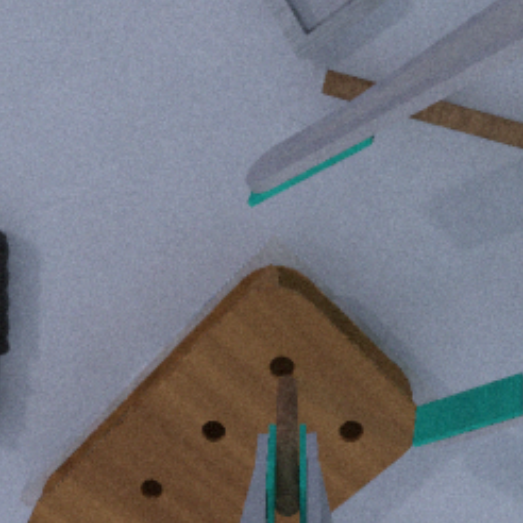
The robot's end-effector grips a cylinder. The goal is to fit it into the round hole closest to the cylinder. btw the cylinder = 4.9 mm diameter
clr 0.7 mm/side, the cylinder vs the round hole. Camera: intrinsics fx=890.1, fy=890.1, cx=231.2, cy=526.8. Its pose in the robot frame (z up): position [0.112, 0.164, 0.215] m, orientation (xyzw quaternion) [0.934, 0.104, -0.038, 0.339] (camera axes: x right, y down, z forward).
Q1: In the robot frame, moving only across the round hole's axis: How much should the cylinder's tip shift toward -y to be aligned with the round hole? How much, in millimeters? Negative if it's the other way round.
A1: -3
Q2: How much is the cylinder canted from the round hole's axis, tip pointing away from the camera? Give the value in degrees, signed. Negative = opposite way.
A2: 0
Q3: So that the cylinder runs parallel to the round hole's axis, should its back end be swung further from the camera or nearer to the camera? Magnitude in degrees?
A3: 0 deg
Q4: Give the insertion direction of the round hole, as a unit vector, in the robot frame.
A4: [-0.06, -0.10, -0.99]
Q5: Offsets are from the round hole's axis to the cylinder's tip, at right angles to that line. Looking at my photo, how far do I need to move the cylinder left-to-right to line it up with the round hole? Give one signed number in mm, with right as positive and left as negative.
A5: -1 mm
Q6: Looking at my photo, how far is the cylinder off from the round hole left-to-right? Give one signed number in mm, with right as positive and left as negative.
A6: +1 mm
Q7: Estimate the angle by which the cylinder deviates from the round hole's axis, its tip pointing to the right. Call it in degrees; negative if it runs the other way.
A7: -1
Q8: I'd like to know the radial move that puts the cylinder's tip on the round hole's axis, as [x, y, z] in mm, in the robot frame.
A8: [-2.0, 3.2, -0.2]
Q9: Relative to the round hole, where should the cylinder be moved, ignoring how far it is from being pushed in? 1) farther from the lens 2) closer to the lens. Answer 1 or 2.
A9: 2
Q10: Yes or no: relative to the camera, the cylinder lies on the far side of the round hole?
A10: Yes
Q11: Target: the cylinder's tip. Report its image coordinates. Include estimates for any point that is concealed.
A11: (287, 383)
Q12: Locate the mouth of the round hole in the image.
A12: (281, 367)
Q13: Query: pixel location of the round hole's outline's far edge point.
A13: (281, 379)
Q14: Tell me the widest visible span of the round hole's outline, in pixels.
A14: 25 px
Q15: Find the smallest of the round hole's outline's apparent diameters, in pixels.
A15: 23 px
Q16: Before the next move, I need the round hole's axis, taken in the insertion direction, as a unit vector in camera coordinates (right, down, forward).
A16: [0.06, -0.56, 0.82]
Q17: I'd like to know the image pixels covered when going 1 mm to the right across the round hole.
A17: 4.0
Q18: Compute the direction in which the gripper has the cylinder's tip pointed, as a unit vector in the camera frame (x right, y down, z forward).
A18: [0.05, -0.56, 0.83]
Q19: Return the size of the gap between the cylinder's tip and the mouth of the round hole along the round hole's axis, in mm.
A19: 2 mm
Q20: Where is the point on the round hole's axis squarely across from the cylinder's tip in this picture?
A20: (281, 370)
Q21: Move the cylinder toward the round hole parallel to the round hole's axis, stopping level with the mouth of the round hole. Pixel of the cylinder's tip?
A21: (287, 381)
